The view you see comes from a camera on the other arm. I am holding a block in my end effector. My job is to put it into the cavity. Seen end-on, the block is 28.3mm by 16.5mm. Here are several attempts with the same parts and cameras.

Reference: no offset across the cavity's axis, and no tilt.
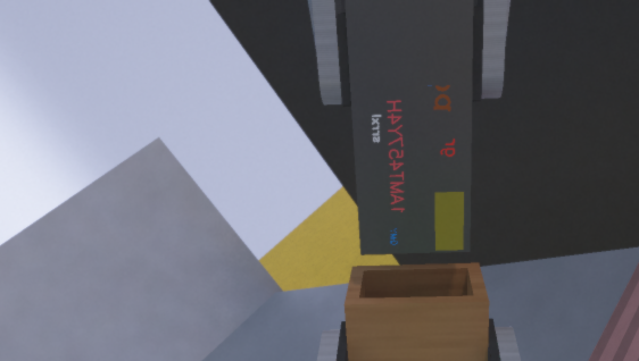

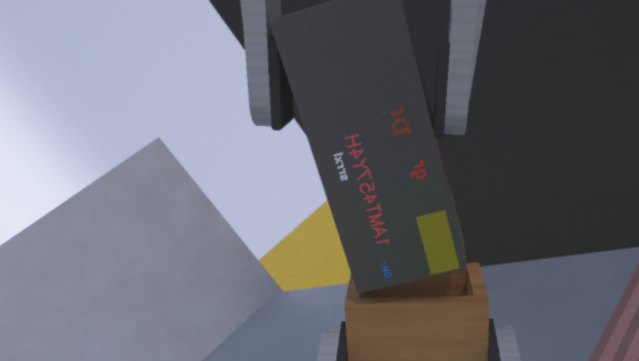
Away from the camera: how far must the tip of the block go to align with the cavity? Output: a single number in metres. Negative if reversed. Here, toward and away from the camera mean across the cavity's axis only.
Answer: 0.0077

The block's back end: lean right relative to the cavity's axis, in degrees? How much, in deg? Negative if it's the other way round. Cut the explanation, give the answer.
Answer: -13

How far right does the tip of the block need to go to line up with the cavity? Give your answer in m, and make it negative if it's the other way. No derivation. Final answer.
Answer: 0.0007

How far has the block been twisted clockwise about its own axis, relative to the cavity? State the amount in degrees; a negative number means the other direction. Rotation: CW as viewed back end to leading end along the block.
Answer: 2
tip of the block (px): (412, 269)
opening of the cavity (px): (415, 282)
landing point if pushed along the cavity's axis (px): (413, 294)
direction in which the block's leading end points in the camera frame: [0.27, 0.89, 0.37]
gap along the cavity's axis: 0.0074 m

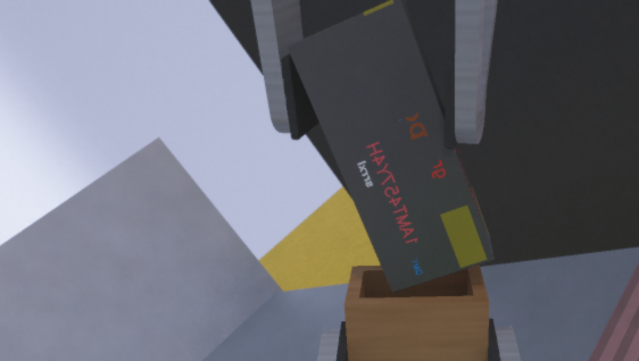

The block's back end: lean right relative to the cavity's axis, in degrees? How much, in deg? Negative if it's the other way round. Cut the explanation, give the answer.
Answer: -20

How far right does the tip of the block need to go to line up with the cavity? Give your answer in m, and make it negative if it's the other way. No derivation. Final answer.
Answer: -0.0075

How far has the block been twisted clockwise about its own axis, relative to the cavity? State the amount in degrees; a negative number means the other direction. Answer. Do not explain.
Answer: 3
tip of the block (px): (442, 265)
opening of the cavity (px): (415, 282)
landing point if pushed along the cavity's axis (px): (442, 281)
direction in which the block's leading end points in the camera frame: [0.37, 0.87, 0.33]
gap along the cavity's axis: 0.0049 m

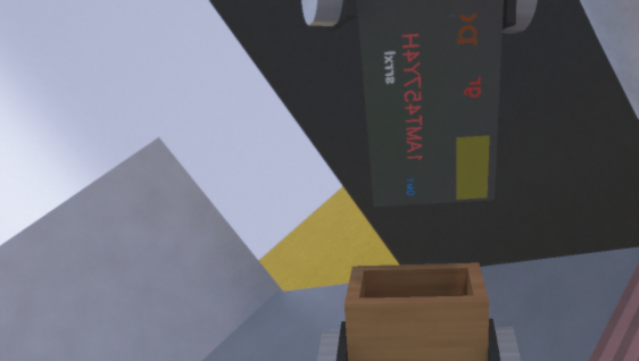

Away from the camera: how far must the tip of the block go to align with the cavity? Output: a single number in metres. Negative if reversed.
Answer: 0.0092

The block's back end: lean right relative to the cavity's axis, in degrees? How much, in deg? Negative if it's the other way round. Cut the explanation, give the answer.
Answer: -1

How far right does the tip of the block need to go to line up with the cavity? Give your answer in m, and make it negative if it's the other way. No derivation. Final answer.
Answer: -0.0045

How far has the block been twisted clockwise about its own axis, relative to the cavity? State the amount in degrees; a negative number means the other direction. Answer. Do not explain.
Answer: -2
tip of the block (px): (431, 187)
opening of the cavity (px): (415, 282)
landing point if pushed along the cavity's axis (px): (432, 296)
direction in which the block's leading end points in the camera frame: [0.07, 0.81, 0.58]
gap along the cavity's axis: 0.0297 m

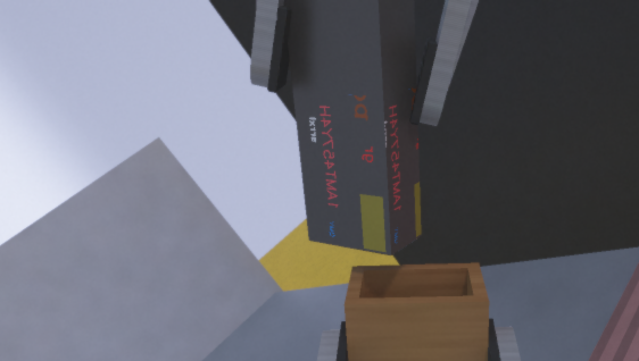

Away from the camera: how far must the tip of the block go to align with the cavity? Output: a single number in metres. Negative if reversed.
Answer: -0.0120

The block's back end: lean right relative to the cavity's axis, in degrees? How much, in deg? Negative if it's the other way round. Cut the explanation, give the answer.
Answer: -1

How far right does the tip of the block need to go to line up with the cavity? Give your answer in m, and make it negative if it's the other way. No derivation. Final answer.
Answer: 0.0139

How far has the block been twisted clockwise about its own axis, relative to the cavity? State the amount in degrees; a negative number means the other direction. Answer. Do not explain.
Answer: 30
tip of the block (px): (364, 238)
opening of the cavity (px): (415, 282)
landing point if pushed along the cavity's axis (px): (366, 267)
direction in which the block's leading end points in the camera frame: [0.05, 0.92, 0.40]
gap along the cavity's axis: 0.0091 m

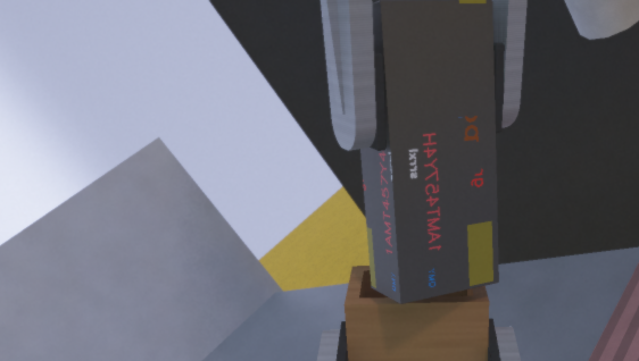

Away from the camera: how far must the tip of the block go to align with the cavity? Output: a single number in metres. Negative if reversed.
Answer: 0.0119

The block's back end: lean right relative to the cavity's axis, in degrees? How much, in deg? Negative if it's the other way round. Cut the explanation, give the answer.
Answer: -2

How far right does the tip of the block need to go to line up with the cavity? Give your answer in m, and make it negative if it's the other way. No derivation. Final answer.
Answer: -0.0050

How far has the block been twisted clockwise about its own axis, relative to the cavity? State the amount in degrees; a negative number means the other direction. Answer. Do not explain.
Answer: -28
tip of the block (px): (434, 285)
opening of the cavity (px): (415, 282)
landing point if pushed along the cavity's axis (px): (434, 301)
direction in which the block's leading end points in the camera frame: [0.07, 0.96, 0.26]
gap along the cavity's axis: 0.0044 m
